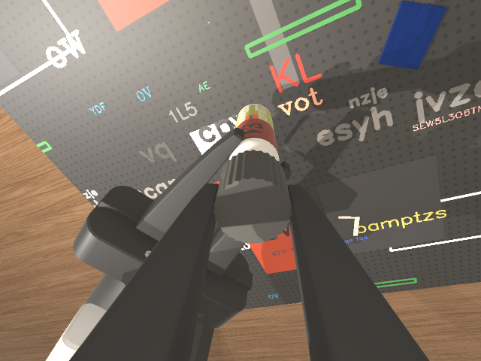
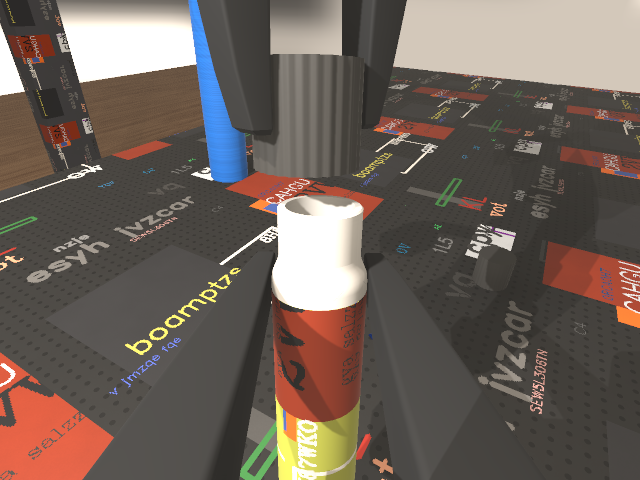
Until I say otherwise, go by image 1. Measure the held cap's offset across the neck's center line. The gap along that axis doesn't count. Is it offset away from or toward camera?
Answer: Toward
